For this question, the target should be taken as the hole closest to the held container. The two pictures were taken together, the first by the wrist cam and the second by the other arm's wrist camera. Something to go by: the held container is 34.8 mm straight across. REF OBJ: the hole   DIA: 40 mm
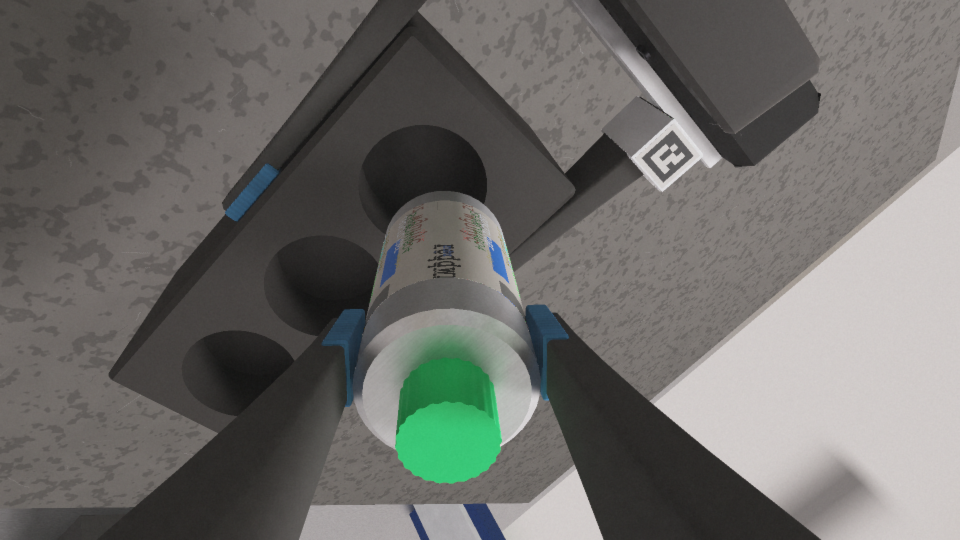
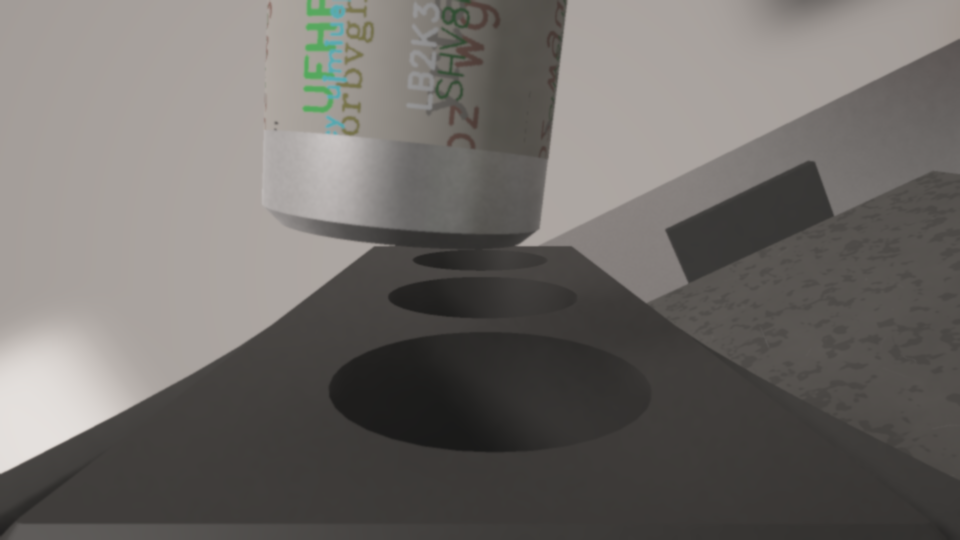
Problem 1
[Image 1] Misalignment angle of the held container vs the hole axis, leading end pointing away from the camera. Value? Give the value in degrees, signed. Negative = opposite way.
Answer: 4.6
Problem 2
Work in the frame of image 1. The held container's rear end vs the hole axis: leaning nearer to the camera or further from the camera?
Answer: nearer
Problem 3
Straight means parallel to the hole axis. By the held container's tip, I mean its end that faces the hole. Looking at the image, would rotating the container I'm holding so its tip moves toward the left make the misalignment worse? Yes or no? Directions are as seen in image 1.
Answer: No
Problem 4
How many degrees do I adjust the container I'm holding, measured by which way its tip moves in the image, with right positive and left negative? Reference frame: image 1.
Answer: -3.3°
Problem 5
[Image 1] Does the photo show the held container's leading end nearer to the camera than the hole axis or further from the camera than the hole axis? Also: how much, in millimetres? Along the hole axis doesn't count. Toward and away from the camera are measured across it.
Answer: 11.1 mm further
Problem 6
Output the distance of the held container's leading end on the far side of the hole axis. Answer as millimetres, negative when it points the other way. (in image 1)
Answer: 11.1
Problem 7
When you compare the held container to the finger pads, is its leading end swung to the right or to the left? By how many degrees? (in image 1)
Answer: 0.0 deg
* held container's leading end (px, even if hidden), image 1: [444, 245]
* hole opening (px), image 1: [423, 188]
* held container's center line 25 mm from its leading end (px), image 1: [445, 284]
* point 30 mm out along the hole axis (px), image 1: [428, 230]
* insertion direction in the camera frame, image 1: [-0.12, -0.50, 0.86]
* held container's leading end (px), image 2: [404, 228]
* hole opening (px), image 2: [488, 375]
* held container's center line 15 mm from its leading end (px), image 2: [413, 109]
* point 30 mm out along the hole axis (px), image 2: [490, 135]
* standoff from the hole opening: 18.5 mm
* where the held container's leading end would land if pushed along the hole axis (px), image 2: [407, 364]
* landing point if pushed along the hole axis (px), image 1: [440, 219]
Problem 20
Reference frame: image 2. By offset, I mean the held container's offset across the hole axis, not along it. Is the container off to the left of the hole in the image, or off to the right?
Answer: It's off to the left.
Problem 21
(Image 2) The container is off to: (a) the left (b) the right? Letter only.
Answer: a
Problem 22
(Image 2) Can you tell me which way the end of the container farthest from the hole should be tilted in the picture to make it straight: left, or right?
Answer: Left
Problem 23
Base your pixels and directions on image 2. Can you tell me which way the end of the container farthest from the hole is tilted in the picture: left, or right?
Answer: Right
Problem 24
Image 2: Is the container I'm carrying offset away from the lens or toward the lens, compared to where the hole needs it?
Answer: It's offset away from the lens.
